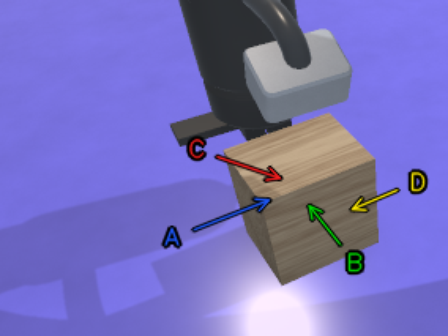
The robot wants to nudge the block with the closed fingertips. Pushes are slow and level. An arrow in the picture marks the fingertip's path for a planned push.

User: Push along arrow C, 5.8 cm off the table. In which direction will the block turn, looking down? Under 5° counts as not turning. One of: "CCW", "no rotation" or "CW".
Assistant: CCW
